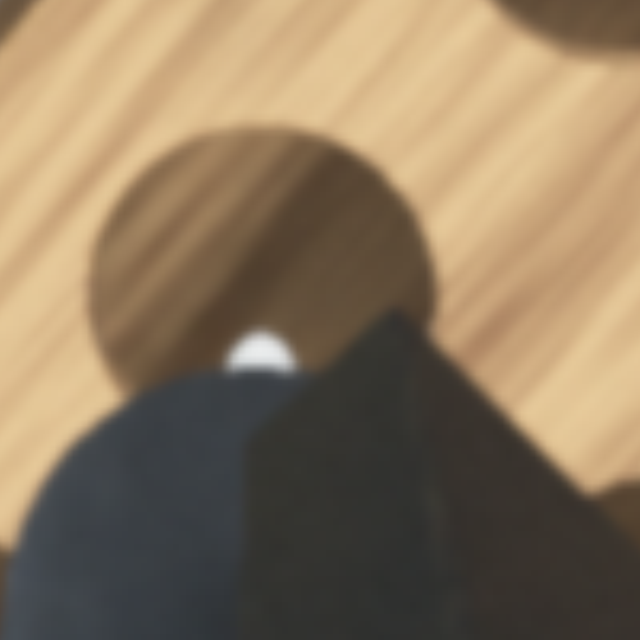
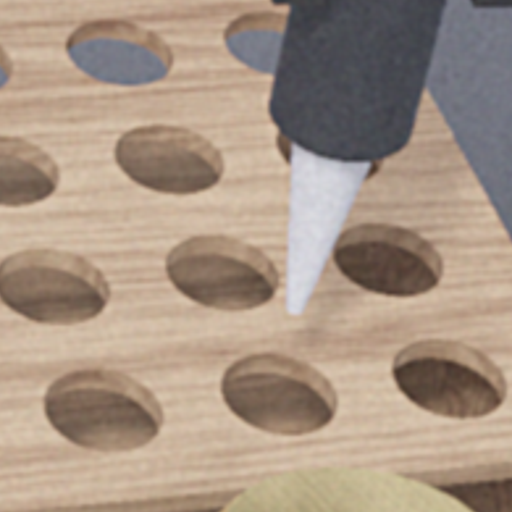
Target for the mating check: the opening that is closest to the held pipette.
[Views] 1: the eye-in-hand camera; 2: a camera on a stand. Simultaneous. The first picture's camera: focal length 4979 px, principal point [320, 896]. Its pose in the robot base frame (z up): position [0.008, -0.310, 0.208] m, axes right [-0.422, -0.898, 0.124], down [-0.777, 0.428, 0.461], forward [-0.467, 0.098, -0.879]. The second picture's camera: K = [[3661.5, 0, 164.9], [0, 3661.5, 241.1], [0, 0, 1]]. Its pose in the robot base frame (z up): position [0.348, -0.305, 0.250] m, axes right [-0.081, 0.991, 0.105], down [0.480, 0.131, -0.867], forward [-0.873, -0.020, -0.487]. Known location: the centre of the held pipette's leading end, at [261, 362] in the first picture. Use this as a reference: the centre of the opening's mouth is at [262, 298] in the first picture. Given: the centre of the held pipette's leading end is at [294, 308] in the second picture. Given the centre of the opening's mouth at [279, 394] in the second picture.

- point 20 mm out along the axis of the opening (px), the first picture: [248, 409]
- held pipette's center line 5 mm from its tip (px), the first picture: [261, 397]
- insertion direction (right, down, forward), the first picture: [0.02, -0.35, 0.94]
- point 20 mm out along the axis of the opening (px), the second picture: [307, 283]
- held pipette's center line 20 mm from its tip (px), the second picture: [323, 187]
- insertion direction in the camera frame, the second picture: [-0.16, 0.76, 0.63]
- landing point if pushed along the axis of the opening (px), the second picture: [272, 396]
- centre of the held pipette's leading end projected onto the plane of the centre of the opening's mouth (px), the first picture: [272, 276]

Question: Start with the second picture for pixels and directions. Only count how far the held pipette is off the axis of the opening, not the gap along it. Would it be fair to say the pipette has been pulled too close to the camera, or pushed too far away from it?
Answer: pulled

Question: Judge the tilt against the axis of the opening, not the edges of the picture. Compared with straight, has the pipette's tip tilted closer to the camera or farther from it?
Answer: Closer to the camera.
